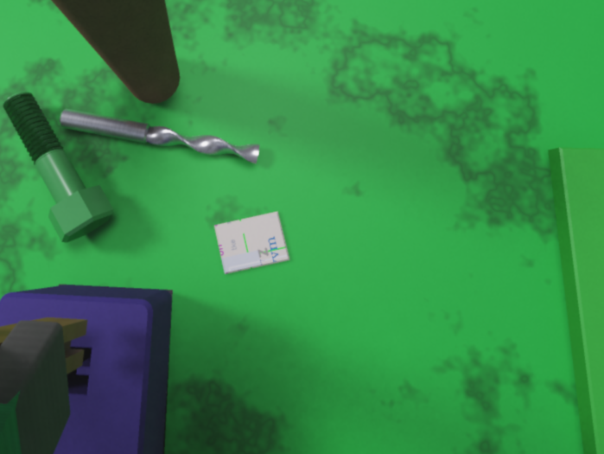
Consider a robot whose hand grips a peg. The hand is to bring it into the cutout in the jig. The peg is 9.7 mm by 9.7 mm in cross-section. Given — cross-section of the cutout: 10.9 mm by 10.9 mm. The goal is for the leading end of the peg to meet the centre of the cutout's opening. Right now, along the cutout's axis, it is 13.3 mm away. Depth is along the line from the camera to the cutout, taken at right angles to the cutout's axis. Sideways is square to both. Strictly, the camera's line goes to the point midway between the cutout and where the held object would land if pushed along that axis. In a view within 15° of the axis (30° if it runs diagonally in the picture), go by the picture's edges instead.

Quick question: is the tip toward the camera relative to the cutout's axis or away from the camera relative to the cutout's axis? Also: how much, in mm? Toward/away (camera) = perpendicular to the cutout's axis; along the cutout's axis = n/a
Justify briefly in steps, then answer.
Tip at (64, 340), cutout at (68, 370)
Gap along the axis ≈ 13.3 mm
Pushed straight in, it lands at (83, 331)
Its miss has a component of 29.4 px toward the camera
Scale that way ≈ 4.0 px/mm
Offset = 29.4 / 4.0 = 7.4 mm
Final answer: toward, 7.4 mm
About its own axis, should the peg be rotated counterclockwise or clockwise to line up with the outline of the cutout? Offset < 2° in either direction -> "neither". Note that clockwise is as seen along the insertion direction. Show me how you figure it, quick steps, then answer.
Across its tip, its midline runs from (61, 364) to (67, 318)
Matched to the cutout, that would run from (61, 364) to (67, 318)
So it's rolled about 0°
Final answer: neither
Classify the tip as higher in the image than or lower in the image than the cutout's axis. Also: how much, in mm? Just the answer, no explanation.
higher, 6.4 mm
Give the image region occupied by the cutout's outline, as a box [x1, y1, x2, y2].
[45, 345, 91, 395]
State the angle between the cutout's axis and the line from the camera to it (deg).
23°
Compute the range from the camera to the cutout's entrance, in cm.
12.5 cm
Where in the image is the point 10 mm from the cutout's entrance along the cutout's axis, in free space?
(52, 380)
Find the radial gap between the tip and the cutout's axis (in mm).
9.7 mm
